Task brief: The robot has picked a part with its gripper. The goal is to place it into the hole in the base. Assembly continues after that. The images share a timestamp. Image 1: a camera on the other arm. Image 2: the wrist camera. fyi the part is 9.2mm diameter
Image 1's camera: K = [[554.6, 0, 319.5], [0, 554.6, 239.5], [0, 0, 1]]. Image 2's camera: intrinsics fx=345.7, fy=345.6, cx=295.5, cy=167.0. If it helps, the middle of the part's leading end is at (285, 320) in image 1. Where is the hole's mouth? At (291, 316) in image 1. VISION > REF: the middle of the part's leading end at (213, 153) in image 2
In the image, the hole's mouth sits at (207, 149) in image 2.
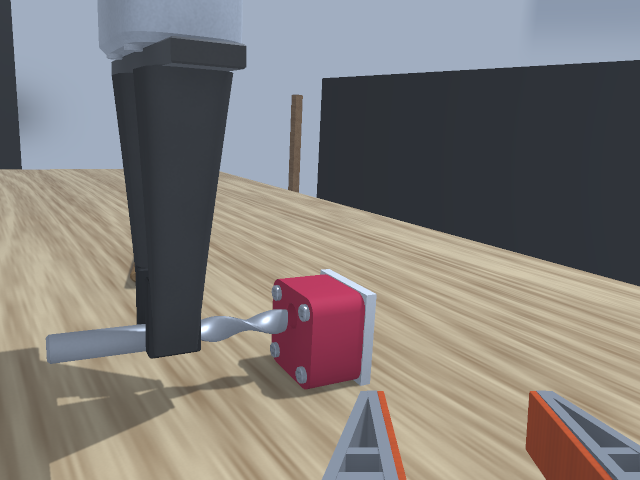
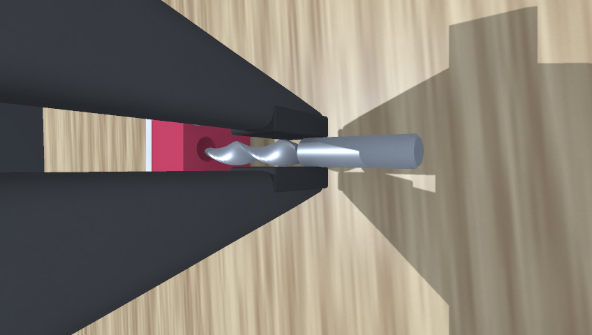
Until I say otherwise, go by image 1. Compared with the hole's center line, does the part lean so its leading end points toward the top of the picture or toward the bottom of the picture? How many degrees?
down, 1°
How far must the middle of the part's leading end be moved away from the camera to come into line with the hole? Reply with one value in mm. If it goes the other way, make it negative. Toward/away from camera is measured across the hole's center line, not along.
-2.4
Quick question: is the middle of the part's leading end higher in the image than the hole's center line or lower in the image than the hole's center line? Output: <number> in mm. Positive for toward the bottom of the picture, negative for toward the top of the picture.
1.3
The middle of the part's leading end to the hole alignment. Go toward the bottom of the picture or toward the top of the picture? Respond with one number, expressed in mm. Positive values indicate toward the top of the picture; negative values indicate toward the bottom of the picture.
1.3
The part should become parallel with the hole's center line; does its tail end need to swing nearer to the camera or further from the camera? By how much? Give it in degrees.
nearer, 1°
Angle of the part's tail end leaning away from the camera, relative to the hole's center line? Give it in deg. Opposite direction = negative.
1
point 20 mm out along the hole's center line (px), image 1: (241, 323)
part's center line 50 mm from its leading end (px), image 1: (150, 336)
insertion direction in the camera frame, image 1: [0.88, -0.06, 0.47]
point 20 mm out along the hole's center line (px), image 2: (242, 147)
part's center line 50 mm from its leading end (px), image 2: (316, 152)
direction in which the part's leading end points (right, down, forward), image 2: [-0.79, -0.02, 0.62]
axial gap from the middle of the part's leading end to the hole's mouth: 1.6 mm
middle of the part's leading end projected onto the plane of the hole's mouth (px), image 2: (211, 153)
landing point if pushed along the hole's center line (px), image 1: (289, 319)
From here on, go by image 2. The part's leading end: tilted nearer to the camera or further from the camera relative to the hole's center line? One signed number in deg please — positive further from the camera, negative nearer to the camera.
1
